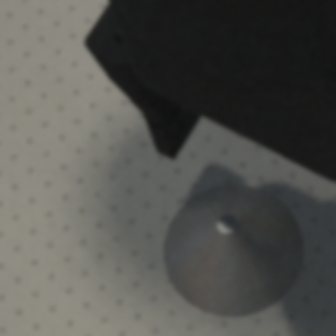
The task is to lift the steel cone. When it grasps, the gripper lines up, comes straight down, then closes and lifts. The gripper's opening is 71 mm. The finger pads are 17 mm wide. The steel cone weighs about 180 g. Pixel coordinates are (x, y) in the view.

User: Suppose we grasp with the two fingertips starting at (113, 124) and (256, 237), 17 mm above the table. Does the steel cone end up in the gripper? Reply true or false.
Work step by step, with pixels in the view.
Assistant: Way in: a finger hits the steel cone at (247, 244).
Answer: false
